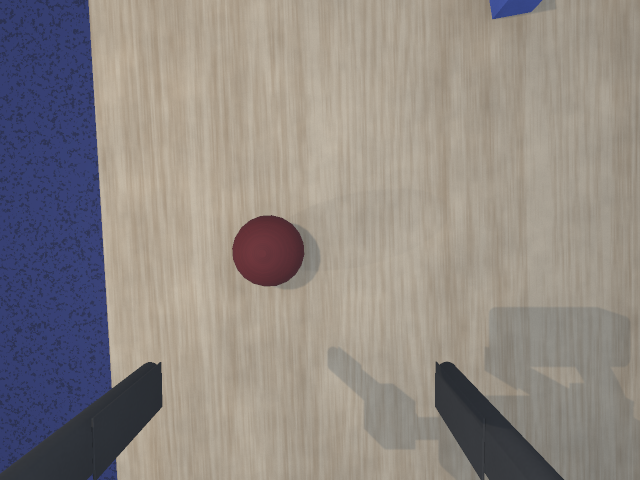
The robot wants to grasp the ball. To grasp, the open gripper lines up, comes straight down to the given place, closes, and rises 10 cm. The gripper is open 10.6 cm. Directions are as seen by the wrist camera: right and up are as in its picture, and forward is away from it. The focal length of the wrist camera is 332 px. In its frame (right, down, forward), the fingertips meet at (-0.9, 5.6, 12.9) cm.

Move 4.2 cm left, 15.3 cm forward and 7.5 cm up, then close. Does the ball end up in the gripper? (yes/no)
no

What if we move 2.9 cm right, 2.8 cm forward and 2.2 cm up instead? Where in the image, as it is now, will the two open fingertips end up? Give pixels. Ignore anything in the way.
(252, 312) and (476, 311)

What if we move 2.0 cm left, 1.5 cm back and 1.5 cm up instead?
(83, 359) and (393, 358)

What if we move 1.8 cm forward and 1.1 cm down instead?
(180, 391) and (421, 390)

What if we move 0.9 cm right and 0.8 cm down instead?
(184, 405) and (457, 405)

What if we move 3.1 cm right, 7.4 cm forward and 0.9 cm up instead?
(270, 317) and (444, 316)

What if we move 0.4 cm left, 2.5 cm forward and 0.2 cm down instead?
(179, 364) and (407, 364)

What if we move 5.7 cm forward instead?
(210, 339) and (399, 339)
